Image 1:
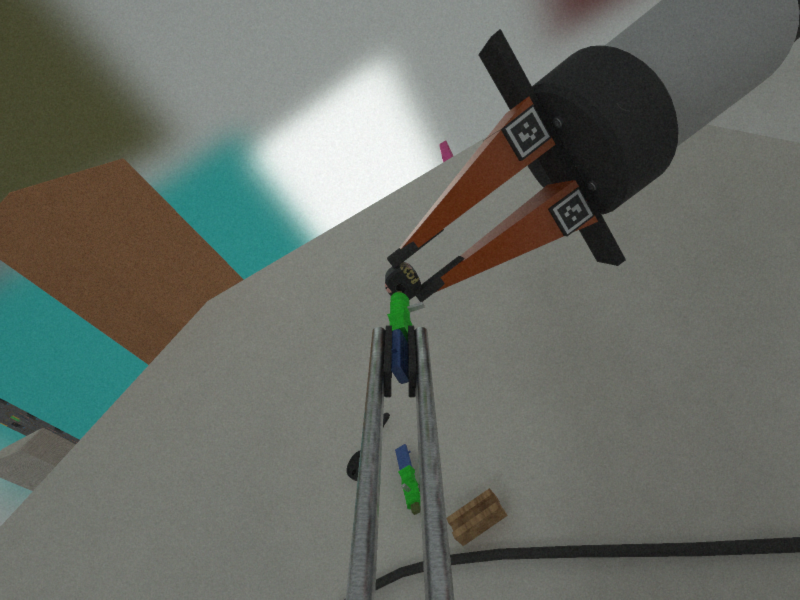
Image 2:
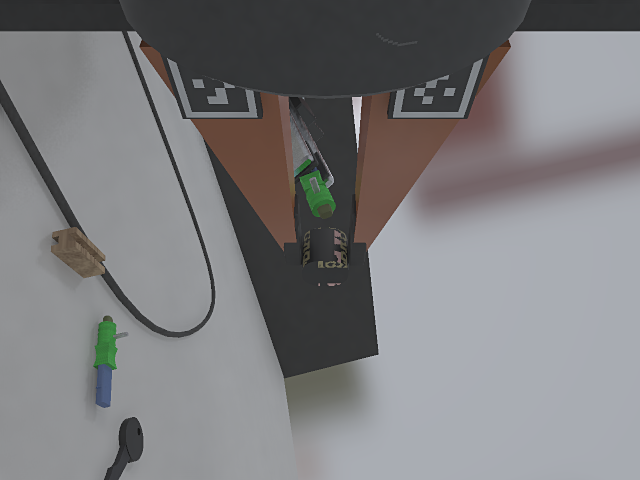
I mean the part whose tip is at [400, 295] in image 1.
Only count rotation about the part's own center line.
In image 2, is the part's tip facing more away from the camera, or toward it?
Toward

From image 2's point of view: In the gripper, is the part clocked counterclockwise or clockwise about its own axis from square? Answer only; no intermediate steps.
Clockwise

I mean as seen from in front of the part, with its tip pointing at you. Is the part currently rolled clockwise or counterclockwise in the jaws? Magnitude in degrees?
Clockwise, 22.8 degrees

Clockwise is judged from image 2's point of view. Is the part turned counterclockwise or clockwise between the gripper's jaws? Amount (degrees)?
Clockwise, 22.8 degrees

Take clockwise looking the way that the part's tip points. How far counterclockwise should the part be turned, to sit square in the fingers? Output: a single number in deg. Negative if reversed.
-22.8
